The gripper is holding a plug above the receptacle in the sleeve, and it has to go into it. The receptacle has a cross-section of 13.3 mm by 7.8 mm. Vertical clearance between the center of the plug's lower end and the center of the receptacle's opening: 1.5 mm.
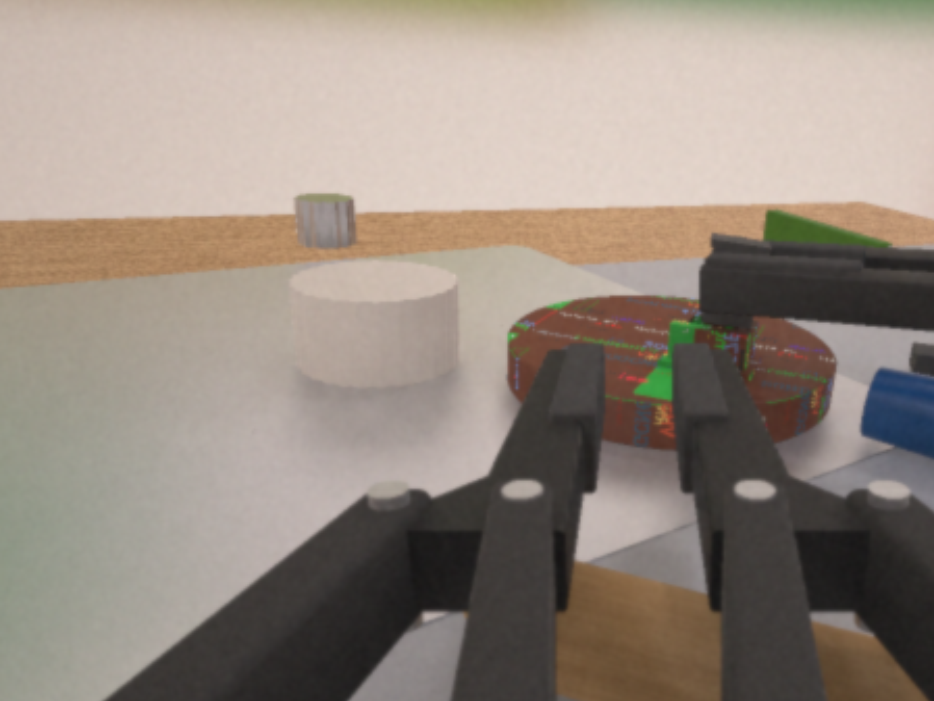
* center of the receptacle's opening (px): (715, 322)
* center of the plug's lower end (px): (725, 321)
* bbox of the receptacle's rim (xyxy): [686, 314, 742, 330]
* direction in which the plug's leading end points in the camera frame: [-0.14, 0.91, 0.39]
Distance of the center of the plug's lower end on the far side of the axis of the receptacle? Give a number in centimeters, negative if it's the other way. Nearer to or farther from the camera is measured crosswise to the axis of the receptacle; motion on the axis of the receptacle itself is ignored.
-0.35
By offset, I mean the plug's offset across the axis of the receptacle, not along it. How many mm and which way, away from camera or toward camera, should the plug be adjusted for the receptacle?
3.5 mm away from the camera.
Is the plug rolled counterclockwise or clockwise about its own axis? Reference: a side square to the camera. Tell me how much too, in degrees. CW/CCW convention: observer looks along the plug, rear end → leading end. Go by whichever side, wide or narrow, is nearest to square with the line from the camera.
counterclockwise, 4°
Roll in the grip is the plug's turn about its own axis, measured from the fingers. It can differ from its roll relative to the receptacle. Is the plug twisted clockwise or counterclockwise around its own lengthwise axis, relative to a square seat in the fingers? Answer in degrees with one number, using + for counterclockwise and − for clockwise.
14
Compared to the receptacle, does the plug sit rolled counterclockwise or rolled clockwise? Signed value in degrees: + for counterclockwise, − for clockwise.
13
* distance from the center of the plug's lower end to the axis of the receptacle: 0.43 cm
